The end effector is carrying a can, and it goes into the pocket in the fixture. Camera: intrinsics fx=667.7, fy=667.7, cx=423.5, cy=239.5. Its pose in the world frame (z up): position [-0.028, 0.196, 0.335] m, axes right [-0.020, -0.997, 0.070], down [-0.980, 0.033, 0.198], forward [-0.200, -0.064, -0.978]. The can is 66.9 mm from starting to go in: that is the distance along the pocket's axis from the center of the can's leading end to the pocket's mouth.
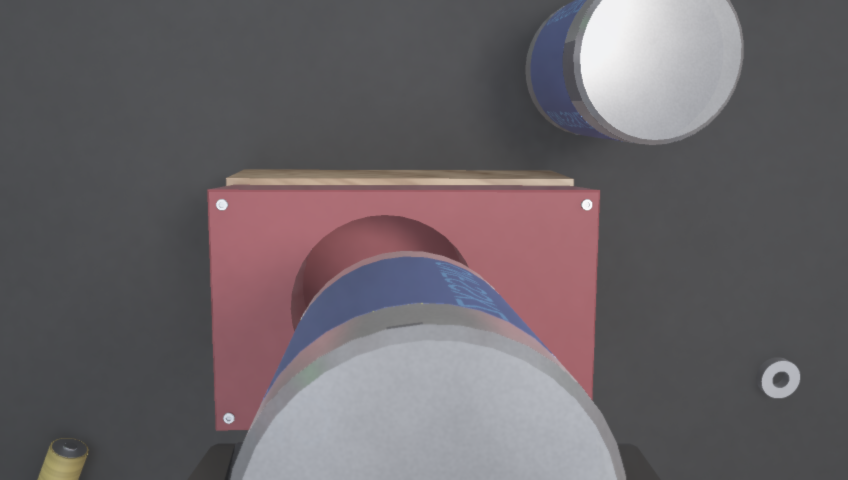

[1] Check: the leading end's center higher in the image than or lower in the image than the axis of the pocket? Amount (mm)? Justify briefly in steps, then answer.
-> Leading end at (407, 363), pocket at (385, 308)
Gap along the axis ≈ 66.9 mm
Pushed straight in, it lands at (399, 309)
Its miss has a component of 1.9 px toward the bottom of the picture
Scale that way ≈ 2.55 px/mm
Offset = 1.9 / 2.55 = 0.7 mm
=> 0.7 mm lower

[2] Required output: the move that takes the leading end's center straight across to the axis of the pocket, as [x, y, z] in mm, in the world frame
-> [0.9, 5.4, -0.1]

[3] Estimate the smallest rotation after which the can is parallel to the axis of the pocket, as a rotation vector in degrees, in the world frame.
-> [0, 0, 0]

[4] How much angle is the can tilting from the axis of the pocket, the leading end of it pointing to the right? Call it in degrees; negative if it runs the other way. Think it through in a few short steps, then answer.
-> Leading end at (407, 363)
50 mm back along its center line: (418, 435)
If it were straight, that would be at (418, 435)
The difference has a component of 0.0 px to the right
At about 4.74 px/mm, that's 0.0 / 4.74 = 0.0 mm
Its rear end leans asin(0.0 / 50) = 0° that way
=> 0

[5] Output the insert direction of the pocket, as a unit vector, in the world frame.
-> [-0.08, 0.00, -1.00]

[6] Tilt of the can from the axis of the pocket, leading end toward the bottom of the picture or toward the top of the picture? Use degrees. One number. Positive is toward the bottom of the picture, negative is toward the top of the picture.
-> 0

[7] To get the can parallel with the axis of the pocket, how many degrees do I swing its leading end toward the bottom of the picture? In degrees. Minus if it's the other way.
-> 0

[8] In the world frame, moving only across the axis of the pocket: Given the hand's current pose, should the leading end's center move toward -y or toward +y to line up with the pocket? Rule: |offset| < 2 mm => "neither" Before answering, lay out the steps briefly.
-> Move to the right ≈ -5.4 mm, along [-0.03, -1.00, 0.00]
Move toward the bottom of the picture ≈ -0.8 mm, along [-1.00, 0.02, 0.08]
y: -5.4 × -1.0 + -0.8 × 0.02 = 5.4 mm
=> +y

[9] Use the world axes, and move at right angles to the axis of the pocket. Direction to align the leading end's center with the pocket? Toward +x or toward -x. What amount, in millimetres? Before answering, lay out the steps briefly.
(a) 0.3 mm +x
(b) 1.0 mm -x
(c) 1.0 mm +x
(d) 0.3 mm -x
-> Move to the right ≈ -5.4 mm, along [-0.03, -1.00, 0.00]
Move toward the bottom of the picture ≈ -0.8 mm, along [-1.00, 0.02, 0.08]
x: -5.4 × -0.03 + -0.8 × -1.0 = 1.0 mm
=> c
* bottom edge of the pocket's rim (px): (385, 397)
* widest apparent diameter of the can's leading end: 214 px
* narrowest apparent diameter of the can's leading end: 206 px
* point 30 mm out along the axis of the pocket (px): (386, 327)
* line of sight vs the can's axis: 18°
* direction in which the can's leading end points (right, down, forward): [-0.07, -0.12, 0.99]
